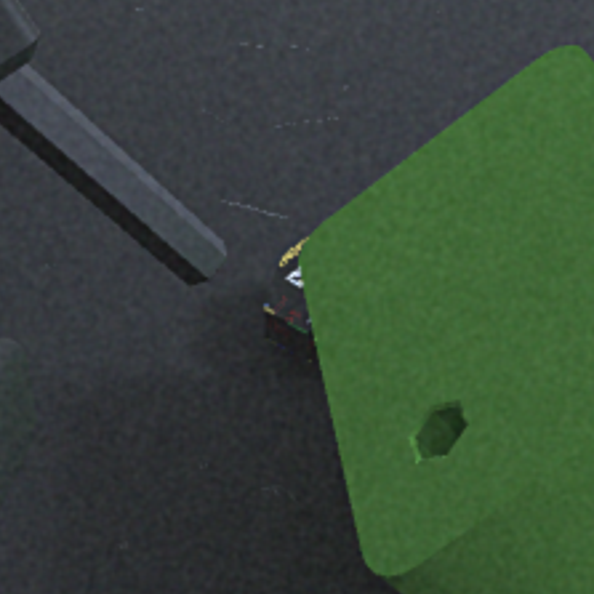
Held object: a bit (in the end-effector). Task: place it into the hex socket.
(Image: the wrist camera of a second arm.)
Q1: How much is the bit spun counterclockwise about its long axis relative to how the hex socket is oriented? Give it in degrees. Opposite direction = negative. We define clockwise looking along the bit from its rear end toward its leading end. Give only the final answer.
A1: +2

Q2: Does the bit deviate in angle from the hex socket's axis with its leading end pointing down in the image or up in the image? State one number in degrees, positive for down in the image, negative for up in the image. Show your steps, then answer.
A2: Leading end at [208, 266]
30 mm back along its center line: [33, 111]
If it were straight, that would be at [33, 108]
The difference has a component of 2.6 px down in the image
At about 8.97 px/mm, that's 2.6 / 8.97 = 0.3 mm
Its rear end leans asin(0.3 / 30) = 1° that way, so its leading end points up in the image
=> -1

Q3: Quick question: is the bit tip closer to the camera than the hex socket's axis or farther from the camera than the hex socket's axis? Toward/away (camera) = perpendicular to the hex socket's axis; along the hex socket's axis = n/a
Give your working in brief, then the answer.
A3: Leading end at [208, 266], hex socket at [438, 430]
Gap along the axis ≈ 19.2 mm
Pushed straight in, it lands at [303, 351]
Its miss has a component of 151.5 px farther from the camera
Scale that way ≈ 4.71 px/mm
Offset = 151.5 / 4.71 = 32.2 mm
=> farther

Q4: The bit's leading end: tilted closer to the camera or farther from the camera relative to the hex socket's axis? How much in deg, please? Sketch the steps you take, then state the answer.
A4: Leading end at [208, 266]
30 mm back along its center line: [33, 111]
If it were straight, that would be at [33, 108]
The difference has a component of 2.4 px closer to the camera
At about 2.4 px/mm, that's 2.4 / 2.4 = 1.0 mm
Its rear end leans asin(1.0 / 30) = 2° that way, so its leading end points farther from the camera
=> farther, 2°

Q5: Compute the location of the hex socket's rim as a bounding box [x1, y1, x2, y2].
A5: [413, 404, 463, 457]

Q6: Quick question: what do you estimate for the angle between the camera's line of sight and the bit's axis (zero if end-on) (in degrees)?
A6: 62°

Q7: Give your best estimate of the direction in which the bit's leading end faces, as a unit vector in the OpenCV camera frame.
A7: [0.56, 0.64, 0.53]

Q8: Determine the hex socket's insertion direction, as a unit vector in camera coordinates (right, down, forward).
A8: [0.57, 0.65, 0.50]

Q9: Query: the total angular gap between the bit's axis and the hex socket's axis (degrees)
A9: 2°
